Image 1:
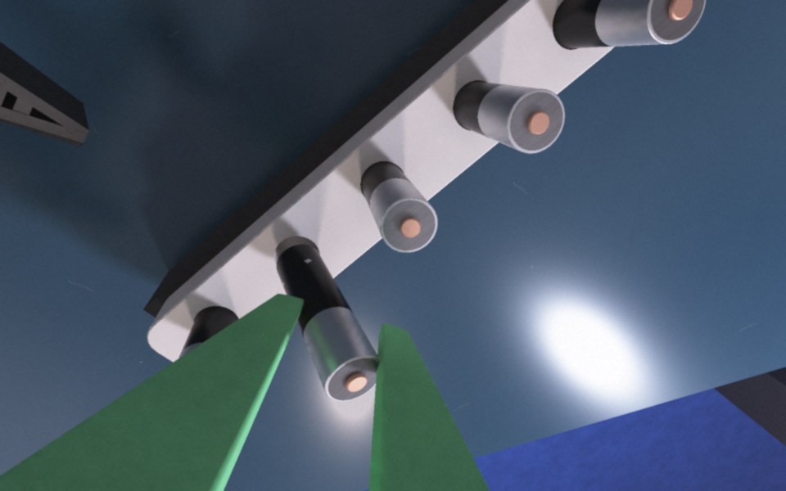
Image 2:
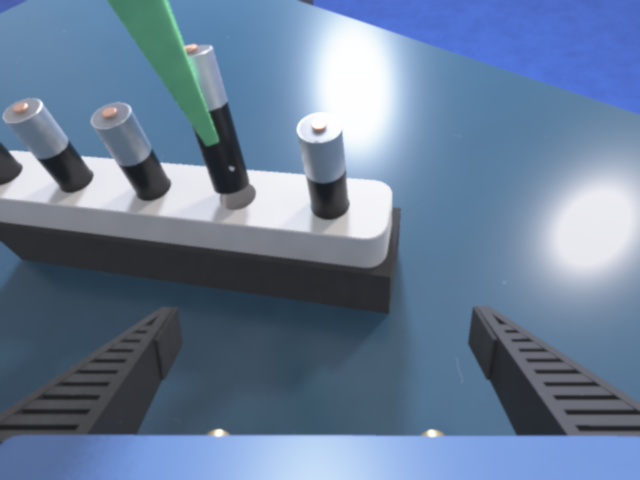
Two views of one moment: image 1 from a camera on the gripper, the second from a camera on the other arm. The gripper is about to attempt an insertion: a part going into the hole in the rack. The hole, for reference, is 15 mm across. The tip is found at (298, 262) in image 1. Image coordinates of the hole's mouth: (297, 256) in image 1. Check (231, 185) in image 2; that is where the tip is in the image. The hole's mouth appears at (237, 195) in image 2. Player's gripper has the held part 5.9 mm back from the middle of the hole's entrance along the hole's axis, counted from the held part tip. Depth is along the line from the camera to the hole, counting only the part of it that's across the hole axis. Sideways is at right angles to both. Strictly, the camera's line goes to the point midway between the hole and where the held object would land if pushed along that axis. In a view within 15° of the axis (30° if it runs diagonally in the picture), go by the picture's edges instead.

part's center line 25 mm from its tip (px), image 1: (322, 311)
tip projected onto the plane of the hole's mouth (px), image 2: (235, 195)
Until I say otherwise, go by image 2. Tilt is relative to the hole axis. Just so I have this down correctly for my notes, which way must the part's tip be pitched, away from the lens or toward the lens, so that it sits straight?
Away
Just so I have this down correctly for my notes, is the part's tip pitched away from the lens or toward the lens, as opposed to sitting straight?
Toward
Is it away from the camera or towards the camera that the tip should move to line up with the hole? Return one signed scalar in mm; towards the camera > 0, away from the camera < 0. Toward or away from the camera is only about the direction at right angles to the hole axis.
0
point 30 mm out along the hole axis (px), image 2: (215, 137)
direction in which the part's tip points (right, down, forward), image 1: [-0.44, -0.50, 0.75]
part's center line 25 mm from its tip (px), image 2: (213, 124)
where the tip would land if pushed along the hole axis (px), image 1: (298, 254)
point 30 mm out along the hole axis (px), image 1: (294, 305)
